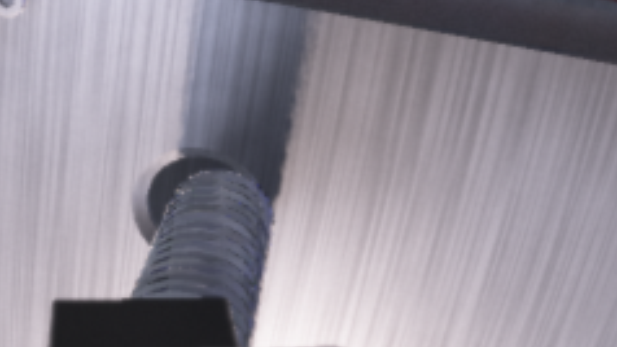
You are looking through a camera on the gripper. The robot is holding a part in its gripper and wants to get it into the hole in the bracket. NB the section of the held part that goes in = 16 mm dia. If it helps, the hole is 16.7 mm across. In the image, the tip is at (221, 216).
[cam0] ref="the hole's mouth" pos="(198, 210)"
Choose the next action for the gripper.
Tilt the part's tail end 3° left, pivoting on its tip. Shift the part 3.4 mm left and 2.3 mm to the far side. Then guide it straight in.
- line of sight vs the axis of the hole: 30°
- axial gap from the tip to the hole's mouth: 2.9 mm
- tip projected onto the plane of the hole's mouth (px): (224, 207)
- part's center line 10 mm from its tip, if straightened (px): (208, 249)
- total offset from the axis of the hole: 4.1 mm
